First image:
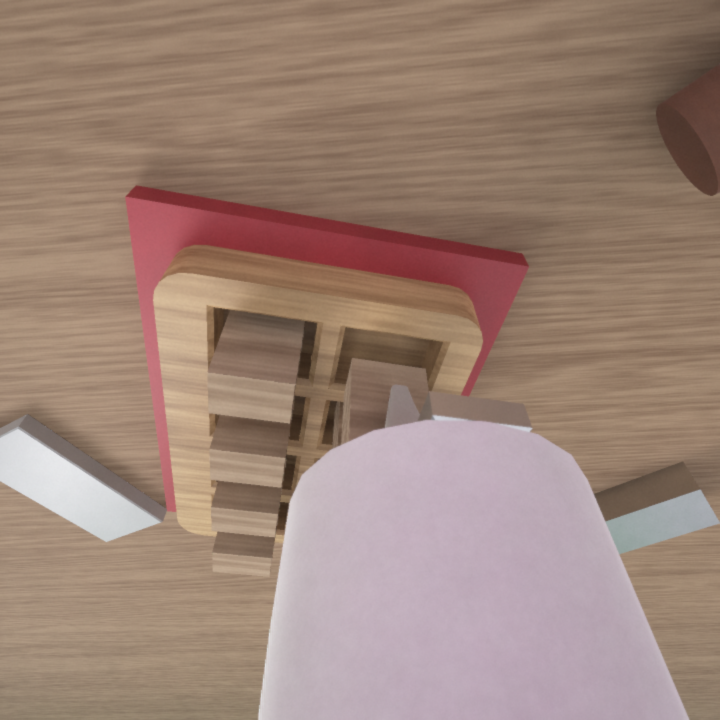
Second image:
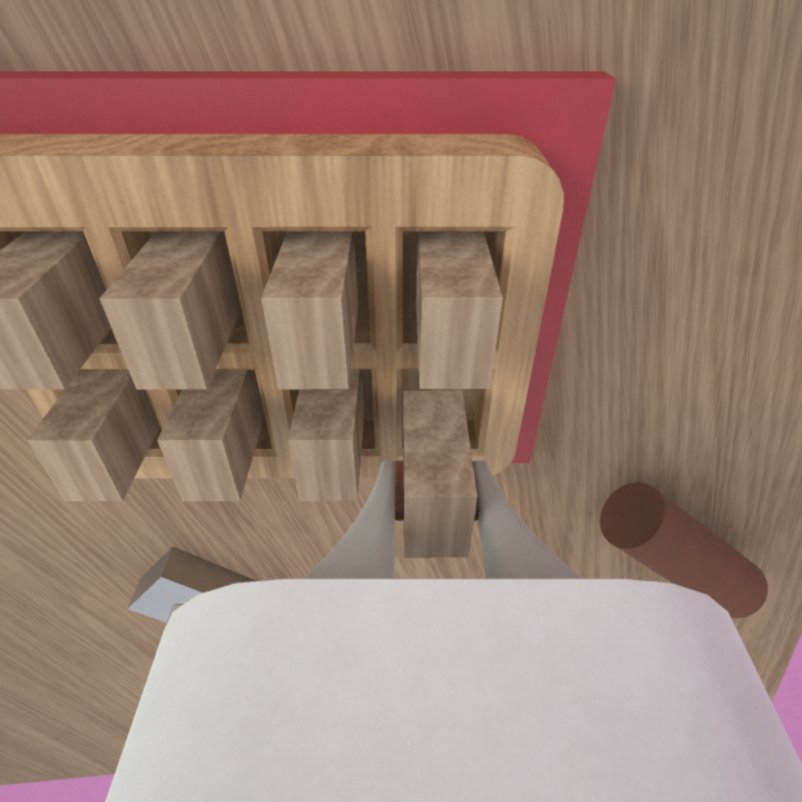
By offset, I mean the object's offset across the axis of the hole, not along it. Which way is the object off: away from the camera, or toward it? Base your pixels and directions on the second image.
toward
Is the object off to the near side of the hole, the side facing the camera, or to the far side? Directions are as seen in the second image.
near
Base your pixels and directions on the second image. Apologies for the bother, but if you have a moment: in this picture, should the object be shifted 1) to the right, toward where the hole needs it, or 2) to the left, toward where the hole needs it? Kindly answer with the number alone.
1
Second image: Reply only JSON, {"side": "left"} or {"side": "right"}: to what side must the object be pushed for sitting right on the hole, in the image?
{"side": "right"}
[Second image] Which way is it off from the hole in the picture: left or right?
Left
